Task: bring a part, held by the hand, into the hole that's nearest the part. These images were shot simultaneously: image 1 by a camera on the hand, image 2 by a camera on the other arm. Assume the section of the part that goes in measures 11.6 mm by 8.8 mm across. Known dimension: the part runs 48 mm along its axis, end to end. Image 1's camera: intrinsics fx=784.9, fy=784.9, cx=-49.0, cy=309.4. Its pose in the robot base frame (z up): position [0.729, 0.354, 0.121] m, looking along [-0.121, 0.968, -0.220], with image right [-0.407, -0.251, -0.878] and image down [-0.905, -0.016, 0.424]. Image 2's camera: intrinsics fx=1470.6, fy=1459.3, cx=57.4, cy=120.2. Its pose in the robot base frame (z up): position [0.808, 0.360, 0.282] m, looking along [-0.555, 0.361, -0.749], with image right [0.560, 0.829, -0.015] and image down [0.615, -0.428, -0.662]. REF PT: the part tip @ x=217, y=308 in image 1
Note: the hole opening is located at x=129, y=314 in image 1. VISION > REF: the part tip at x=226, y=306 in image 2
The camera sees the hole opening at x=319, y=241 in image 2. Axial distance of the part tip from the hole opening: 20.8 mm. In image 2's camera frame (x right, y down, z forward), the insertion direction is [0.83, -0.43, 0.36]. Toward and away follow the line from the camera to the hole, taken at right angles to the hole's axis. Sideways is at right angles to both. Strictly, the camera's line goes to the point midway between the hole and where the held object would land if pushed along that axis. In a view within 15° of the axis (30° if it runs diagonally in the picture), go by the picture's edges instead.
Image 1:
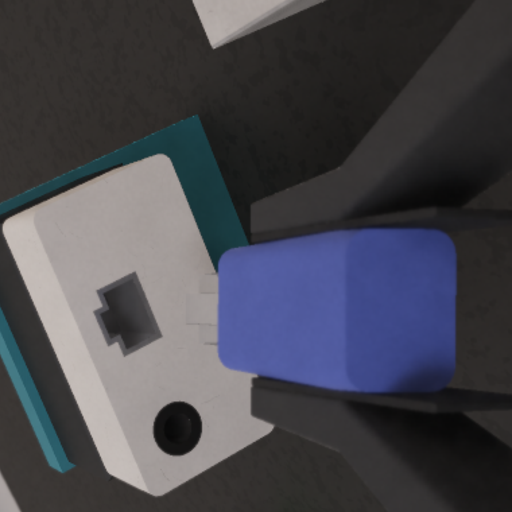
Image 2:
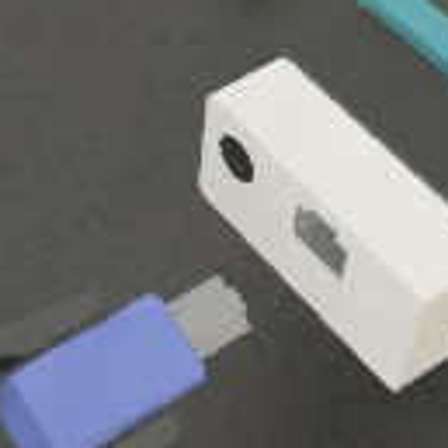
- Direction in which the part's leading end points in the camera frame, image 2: [0.77, -0.37, 0.52]
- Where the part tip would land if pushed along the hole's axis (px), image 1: x=155, y=307
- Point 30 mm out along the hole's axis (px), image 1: x=220, y=318
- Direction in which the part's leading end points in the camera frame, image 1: [-0.07, -0.01, 1.00]
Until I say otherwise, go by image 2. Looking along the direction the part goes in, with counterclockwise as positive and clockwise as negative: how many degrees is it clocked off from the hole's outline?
-25°
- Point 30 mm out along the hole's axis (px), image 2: x=193, y=316
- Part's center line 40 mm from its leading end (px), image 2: x=62, y=406
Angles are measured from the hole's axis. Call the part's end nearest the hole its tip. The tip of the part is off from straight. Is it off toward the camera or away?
away
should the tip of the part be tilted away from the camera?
no
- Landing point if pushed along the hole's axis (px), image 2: x=312, y=255
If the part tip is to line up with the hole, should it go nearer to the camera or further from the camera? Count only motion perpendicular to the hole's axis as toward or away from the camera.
Nearer
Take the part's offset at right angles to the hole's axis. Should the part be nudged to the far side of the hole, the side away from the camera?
No
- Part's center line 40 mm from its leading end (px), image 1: x=355, y=310
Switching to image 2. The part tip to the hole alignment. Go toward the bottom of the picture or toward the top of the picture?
Up
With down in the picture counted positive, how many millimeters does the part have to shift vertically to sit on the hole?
-1.4 mm
